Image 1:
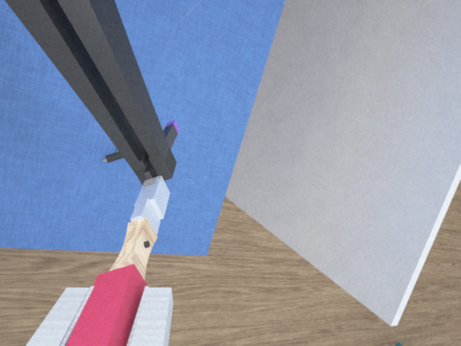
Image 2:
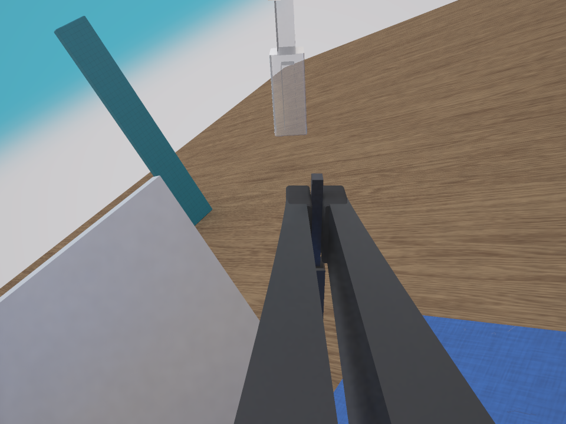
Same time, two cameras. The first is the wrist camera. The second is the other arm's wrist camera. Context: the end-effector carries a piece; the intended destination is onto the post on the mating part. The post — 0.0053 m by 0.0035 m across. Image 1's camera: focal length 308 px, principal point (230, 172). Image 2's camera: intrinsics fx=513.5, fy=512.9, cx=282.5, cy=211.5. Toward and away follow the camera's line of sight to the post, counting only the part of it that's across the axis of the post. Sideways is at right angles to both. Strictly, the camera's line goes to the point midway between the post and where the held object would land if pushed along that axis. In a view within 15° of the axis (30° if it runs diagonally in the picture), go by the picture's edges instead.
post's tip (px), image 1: (148, 175)
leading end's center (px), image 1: (157, 187)
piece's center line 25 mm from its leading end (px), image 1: (148, 213)
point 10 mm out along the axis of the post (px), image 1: (143, 184)
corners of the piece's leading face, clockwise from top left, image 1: (144, 180), (161, 175), (170, 193), (153, 198)
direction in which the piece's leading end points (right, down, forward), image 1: [-0.05, -0.44, 0.90]
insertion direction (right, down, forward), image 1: [0.00, -0.46, 0.89]
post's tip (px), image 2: (317, 176)
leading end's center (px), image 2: (291, 130)
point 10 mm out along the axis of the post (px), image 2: (318, 146)
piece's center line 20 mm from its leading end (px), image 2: (287, 63)
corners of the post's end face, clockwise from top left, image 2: (311, 173), (322, 173), (323, 179), (312, 179)
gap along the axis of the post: 14.7 mm
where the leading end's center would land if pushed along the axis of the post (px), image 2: (290, 174)
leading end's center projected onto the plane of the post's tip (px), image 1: (162, 174)

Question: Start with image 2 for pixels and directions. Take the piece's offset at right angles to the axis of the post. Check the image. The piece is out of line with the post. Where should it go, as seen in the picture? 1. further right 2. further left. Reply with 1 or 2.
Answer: 1

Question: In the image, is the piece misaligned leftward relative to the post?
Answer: Yes

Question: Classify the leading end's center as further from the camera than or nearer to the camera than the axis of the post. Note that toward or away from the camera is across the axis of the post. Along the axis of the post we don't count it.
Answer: further

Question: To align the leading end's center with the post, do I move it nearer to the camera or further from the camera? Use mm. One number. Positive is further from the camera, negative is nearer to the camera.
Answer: -1.4

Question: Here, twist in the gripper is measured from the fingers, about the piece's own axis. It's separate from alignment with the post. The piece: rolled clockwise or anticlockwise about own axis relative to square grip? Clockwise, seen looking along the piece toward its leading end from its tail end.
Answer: anticlockwise

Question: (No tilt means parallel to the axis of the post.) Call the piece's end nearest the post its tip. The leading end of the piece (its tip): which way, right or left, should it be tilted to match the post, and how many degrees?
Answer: Left, 3°

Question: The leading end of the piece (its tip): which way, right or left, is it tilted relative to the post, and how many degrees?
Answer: Right, 3°
